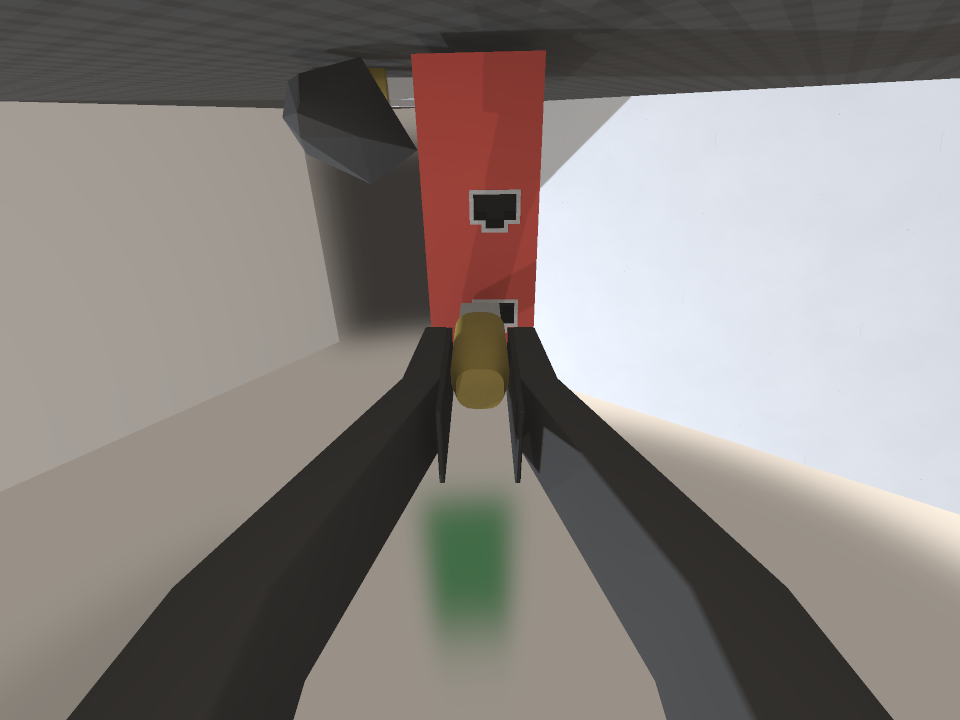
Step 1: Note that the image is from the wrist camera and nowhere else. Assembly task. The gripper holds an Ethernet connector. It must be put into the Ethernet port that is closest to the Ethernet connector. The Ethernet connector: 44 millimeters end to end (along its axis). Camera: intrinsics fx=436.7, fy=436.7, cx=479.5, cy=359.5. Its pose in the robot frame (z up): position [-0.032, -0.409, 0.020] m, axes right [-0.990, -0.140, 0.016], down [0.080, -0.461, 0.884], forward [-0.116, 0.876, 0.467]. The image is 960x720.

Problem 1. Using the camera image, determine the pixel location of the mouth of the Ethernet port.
(494, 313)
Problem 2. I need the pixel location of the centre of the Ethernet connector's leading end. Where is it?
(480, 312)
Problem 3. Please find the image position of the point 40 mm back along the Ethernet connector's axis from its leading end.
(480, 380)
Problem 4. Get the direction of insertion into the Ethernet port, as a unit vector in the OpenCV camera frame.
[0.04, -0.47, 0.88]
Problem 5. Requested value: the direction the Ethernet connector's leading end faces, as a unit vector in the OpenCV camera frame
[0.00, -0.49, 0.87]
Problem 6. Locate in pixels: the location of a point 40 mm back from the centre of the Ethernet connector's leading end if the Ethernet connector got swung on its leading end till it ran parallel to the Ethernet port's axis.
(473, 377)
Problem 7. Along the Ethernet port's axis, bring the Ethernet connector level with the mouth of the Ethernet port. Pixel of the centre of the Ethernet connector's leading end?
(480, 312)
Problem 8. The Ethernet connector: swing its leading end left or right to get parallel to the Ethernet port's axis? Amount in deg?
Right, 2.2 degrees
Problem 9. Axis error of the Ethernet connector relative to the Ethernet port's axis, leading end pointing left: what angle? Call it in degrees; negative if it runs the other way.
+2.2
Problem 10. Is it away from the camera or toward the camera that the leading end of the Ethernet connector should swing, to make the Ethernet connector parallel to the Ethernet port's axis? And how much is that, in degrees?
Away, 1.0 degrees
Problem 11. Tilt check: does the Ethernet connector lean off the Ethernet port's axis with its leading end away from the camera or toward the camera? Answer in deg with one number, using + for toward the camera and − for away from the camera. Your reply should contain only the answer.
+1.0
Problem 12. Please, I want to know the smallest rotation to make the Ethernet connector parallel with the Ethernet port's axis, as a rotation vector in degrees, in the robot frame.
[1, 0, 2]
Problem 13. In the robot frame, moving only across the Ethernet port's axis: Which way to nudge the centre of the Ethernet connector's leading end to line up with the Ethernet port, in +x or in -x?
-x
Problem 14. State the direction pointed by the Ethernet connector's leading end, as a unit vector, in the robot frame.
[-0.14, 0.99, -0.02]
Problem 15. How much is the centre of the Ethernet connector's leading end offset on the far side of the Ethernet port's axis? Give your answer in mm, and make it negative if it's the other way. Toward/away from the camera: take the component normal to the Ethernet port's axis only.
-0.1
